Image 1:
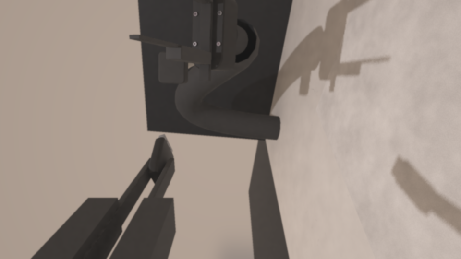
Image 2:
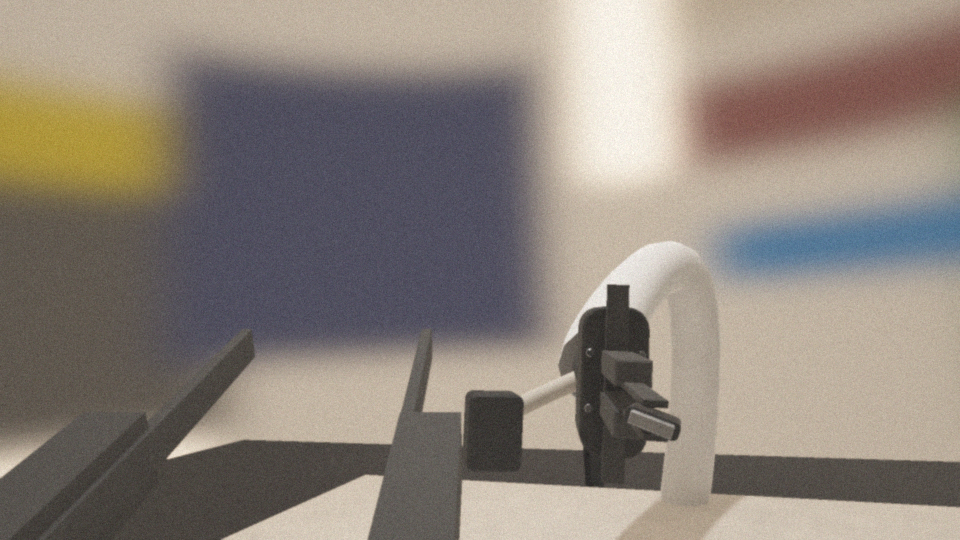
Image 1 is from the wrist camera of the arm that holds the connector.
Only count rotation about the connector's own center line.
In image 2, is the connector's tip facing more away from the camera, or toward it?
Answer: Toward
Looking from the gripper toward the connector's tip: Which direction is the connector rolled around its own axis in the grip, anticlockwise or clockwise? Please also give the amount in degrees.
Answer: Anticlockwise, 16 degrees
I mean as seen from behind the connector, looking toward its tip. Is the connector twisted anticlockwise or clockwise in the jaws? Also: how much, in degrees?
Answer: Anticlockwise, 16 degrees
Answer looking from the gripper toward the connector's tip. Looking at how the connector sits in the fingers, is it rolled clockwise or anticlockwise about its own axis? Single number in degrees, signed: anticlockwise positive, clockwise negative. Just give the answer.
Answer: 16
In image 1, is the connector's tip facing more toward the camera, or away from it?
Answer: Away
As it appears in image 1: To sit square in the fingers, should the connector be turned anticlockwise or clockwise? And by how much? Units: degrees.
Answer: Clockwise, 16 degrees
